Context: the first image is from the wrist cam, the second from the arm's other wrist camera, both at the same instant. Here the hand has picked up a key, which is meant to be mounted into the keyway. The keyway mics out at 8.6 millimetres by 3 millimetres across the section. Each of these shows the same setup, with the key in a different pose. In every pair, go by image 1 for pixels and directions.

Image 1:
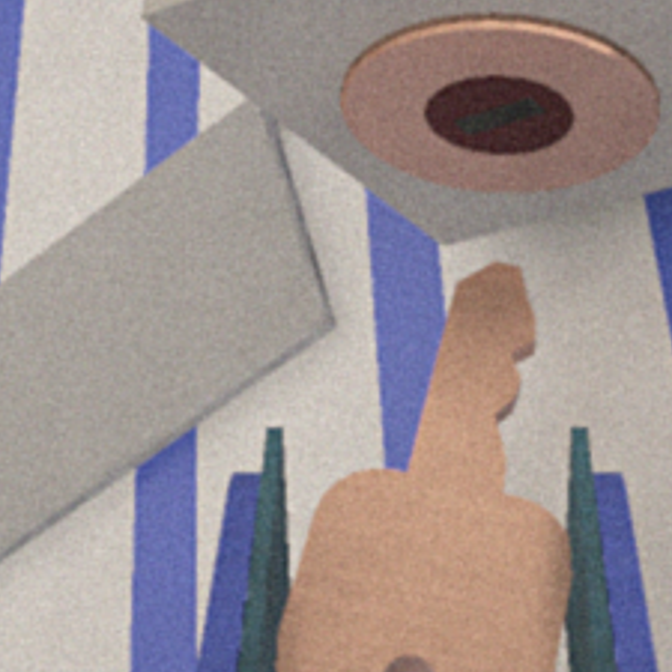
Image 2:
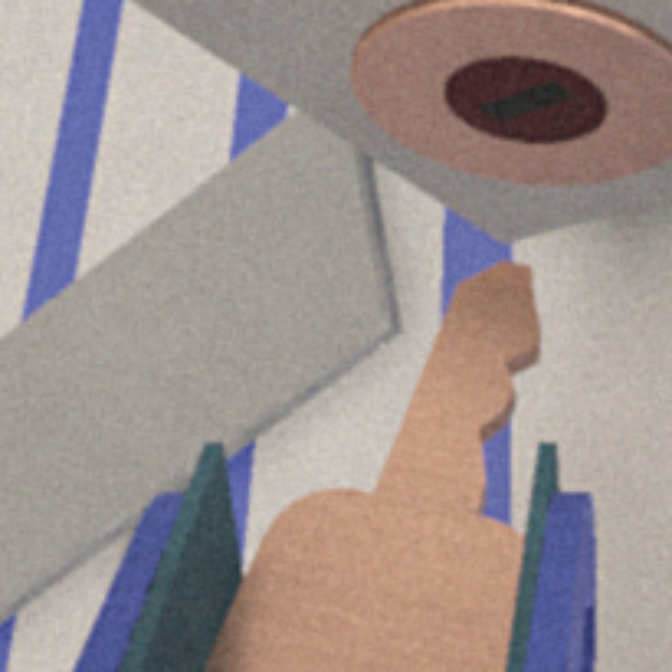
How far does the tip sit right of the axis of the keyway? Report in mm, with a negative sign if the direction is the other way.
1

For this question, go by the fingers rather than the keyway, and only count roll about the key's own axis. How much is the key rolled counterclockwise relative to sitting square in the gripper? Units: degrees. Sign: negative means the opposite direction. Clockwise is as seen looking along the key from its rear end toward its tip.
-1.3

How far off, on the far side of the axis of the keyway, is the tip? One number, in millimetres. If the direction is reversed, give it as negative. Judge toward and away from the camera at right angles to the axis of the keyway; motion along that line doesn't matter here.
1

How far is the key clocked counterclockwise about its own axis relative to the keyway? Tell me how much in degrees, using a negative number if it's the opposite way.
-34.1
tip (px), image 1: (506, 271)
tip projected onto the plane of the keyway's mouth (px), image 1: (512, 123)

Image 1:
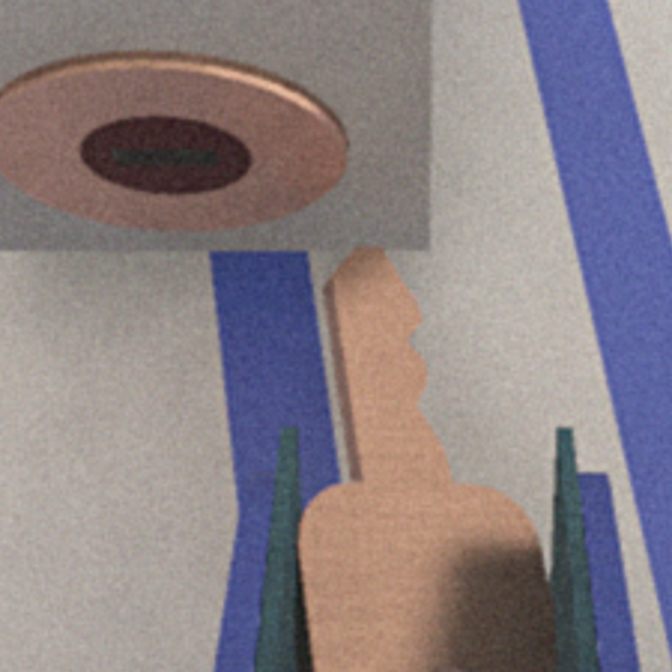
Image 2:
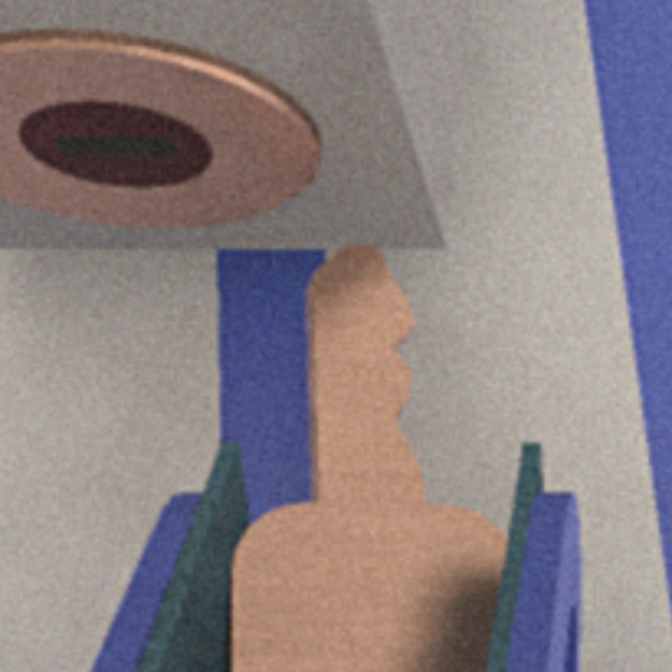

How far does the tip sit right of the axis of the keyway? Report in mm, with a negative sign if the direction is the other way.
17

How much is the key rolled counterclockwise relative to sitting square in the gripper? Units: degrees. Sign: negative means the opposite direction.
-22.4

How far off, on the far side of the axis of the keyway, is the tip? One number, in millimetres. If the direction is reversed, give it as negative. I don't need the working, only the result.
12

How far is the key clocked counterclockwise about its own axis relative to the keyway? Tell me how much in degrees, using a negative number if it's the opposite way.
-22.9
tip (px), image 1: (364, 253)
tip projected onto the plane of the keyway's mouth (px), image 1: (365, 230)
